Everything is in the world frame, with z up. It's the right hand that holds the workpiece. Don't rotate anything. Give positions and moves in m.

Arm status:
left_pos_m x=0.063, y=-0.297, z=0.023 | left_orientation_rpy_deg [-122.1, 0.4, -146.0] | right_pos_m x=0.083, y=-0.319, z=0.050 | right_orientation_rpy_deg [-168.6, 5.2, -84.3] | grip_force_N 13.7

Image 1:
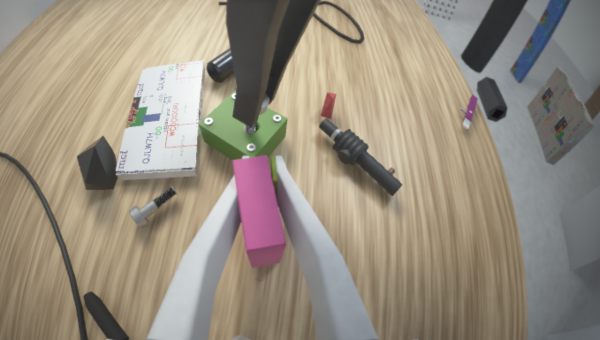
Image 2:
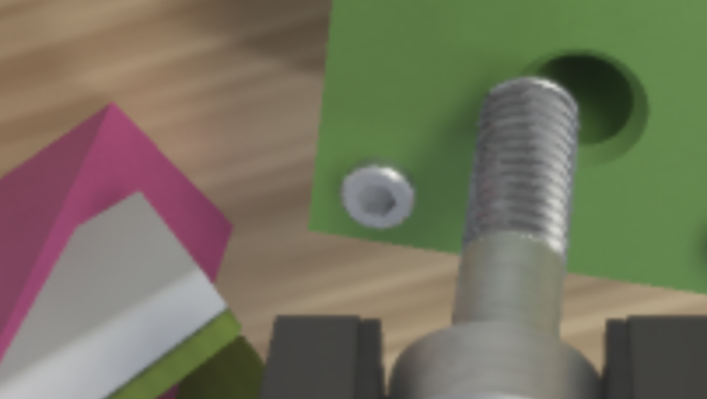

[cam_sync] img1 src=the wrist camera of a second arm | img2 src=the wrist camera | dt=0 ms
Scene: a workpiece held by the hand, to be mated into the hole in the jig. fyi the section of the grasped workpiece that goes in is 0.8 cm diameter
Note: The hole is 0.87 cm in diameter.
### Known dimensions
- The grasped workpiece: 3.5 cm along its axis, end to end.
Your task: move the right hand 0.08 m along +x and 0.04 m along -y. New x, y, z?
x=0.163, y=-0.359, z=0.050
